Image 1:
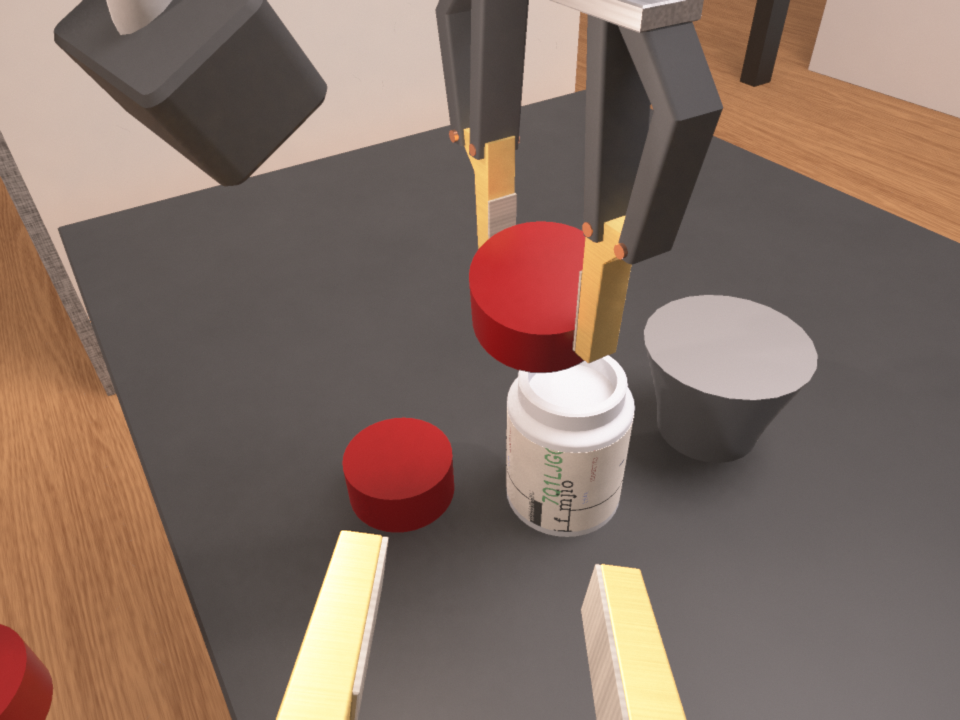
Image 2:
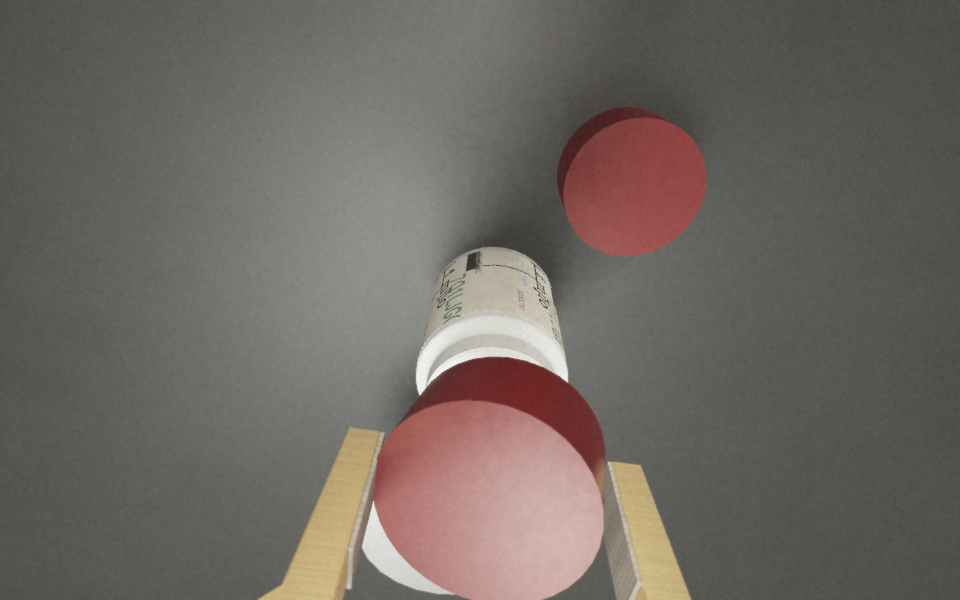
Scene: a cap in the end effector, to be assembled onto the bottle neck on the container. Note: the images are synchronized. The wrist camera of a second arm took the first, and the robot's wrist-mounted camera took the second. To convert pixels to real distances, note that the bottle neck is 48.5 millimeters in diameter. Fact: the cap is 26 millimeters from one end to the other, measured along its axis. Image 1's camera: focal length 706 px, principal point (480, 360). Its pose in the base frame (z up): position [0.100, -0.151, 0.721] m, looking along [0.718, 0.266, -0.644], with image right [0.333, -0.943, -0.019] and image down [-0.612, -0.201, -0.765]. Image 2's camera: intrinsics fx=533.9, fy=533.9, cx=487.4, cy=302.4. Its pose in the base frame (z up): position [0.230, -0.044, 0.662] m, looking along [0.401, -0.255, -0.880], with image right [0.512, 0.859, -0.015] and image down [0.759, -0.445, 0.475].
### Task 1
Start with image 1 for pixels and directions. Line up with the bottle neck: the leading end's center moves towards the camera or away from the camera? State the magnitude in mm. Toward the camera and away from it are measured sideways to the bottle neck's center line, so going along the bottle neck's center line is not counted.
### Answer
away, 11 mm
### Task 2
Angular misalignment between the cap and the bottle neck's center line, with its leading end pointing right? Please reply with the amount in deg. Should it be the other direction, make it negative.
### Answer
-1
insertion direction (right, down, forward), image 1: [0.02, 0.77, 0.64]
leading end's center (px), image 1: (539, 316)
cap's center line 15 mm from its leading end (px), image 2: (492, 480)
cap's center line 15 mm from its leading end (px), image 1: (541, 292)
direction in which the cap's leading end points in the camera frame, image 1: [0.04, 0.55, 0.83]
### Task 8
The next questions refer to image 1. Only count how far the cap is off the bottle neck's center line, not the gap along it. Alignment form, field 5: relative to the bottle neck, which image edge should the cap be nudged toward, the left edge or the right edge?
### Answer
Right edge
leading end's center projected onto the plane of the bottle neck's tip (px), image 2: (502, 363)
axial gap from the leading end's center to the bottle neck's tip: 41 mm
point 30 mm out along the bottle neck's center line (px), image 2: (490, 468)
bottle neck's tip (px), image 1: (572, 377)
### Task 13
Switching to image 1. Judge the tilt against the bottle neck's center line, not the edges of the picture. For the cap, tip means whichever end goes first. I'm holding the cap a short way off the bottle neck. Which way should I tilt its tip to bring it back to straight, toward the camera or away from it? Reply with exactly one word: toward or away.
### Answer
toward
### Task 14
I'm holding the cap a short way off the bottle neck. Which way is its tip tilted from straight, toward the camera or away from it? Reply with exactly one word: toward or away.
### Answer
away
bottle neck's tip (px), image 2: (491, 405)
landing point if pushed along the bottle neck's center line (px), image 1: (536, 391)
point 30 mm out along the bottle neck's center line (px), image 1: (577, 323)
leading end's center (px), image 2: (504, 448)
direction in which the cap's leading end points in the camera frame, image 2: [0.22, -0.28, 0.93]
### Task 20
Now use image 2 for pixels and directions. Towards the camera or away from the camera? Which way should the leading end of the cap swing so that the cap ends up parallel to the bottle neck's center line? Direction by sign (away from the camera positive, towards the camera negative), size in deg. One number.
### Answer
-12
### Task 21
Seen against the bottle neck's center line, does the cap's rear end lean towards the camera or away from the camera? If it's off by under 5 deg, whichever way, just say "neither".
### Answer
towards
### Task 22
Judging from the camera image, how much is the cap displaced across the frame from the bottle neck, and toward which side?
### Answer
4 mm toward the right
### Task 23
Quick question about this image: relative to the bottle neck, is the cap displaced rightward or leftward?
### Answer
It's displaced rightward.
